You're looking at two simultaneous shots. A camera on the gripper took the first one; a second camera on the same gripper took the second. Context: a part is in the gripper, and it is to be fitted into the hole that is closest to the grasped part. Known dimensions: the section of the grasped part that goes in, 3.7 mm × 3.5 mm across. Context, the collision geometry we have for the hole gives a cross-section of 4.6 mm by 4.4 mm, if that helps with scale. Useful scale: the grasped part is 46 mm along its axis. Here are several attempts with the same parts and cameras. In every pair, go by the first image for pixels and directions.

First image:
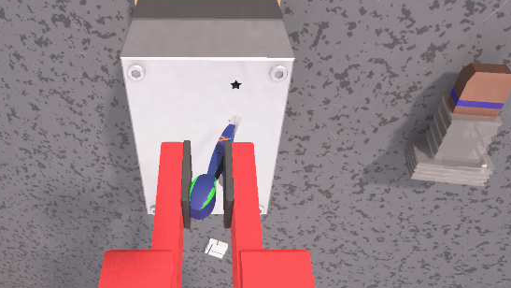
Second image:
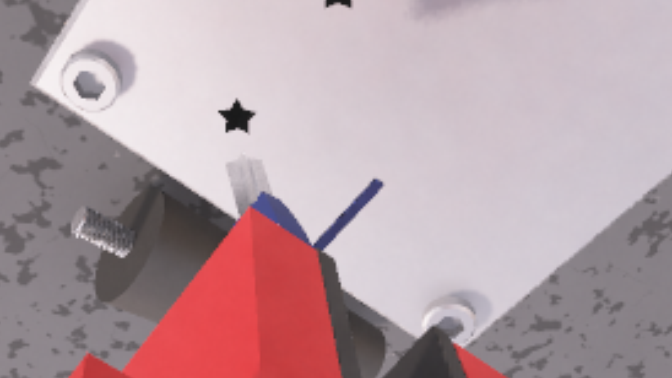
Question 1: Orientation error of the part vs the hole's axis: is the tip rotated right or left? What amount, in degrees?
Right, 18°
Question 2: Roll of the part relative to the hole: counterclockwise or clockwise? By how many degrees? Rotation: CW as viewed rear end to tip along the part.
0°
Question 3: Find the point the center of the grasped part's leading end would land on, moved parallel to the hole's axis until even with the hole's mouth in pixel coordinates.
[235, 92]
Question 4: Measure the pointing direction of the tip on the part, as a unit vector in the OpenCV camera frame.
[0.31, -0.66, 0.68]

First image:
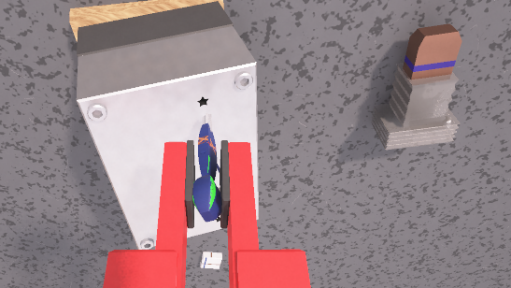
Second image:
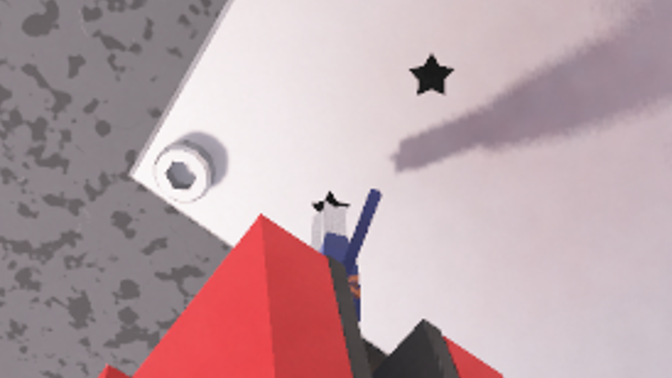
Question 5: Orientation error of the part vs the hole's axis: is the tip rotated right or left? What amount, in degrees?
Right, 13°
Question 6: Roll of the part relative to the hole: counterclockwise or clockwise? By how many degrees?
Counterclockwise, 16°
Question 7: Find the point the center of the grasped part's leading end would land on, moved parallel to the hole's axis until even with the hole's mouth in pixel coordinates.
[204, 107]
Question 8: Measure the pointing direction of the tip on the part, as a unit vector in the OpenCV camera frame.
[-0.01, -0.69, 0.73]

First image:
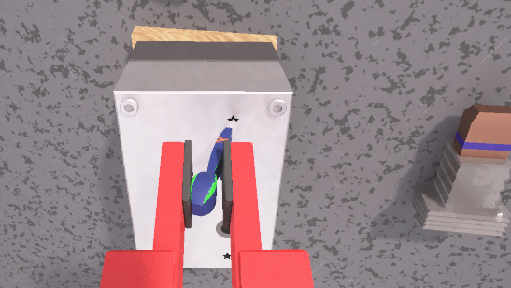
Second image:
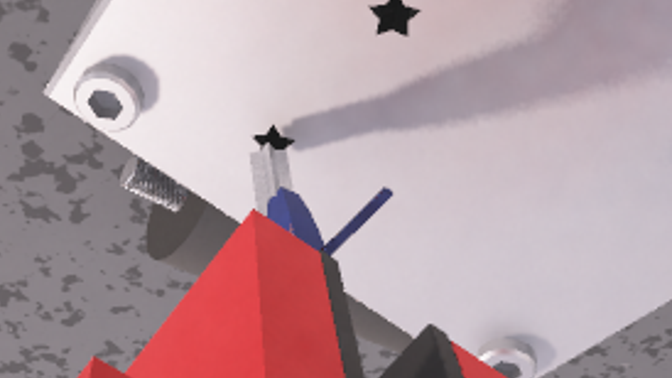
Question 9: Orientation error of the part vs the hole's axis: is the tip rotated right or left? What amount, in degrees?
Right, 17°
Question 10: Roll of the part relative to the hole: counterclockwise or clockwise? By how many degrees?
0°
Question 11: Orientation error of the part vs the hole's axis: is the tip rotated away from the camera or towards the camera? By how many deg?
Towards, 3°
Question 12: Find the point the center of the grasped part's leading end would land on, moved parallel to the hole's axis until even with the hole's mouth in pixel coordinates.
[233, 120]
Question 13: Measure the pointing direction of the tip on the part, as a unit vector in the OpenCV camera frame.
[0.27, -0.59, 0.76]

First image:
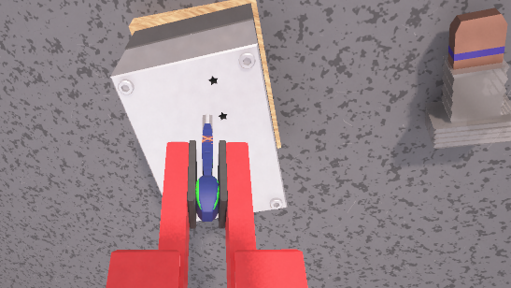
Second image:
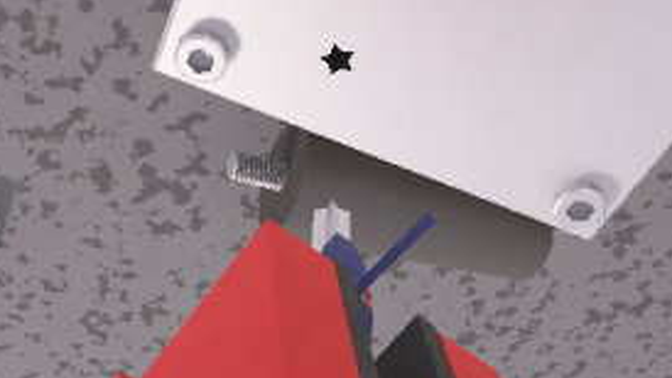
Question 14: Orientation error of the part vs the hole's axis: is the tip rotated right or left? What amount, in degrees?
Left, 3°
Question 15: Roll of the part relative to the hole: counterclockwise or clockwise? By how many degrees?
Clockwise, 15°
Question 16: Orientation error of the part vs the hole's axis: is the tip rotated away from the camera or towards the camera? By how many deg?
Towards, 7°
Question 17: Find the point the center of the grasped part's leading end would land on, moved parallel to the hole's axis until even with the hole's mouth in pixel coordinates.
[210, 81]
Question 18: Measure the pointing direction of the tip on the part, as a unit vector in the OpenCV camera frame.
[-0.01, -0.69, 0.73]

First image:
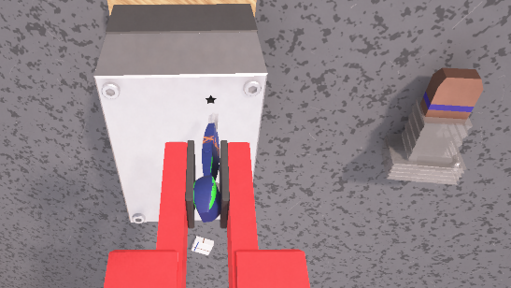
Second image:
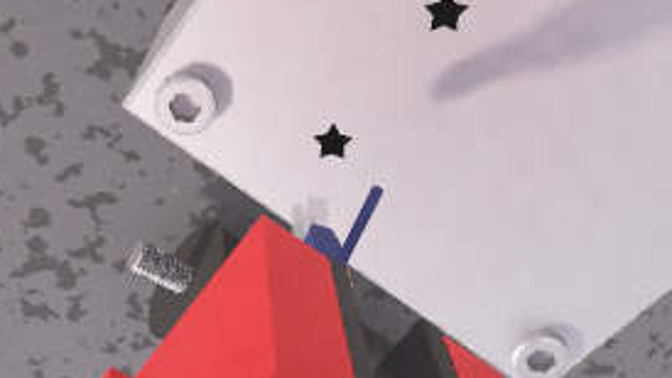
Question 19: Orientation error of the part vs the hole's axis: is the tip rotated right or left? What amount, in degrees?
Right, 6°
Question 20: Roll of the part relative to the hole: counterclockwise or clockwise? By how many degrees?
Counterclockwise, 17°
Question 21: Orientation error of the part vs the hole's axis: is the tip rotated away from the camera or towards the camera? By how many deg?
Away, 1°
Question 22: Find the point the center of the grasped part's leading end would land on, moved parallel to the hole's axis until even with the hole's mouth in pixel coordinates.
[212, 95]
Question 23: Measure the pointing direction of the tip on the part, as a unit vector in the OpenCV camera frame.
[0.05, -0.70, 0.72]

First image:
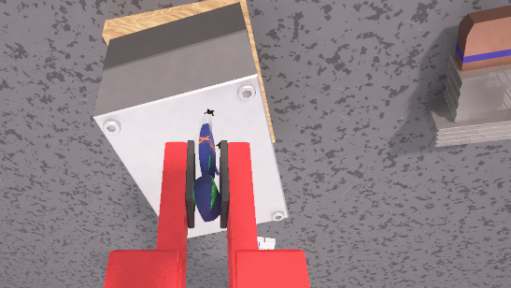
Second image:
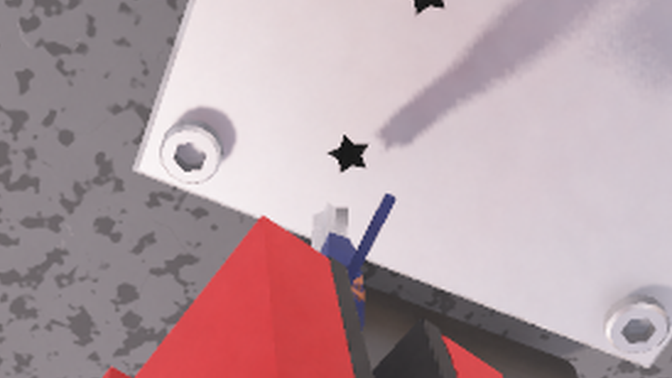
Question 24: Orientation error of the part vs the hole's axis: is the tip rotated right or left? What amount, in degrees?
Right, 3°
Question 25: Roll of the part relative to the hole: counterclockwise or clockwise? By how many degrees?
Counterclockwise, 1°
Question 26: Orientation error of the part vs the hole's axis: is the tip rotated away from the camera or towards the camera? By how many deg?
Away, 2°
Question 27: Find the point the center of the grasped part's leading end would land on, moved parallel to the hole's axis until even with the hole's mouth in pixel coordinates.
[206, 105]
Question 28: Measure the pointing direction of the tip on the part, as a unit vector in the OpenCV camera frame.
[-0.01, -0.69, 0.73]
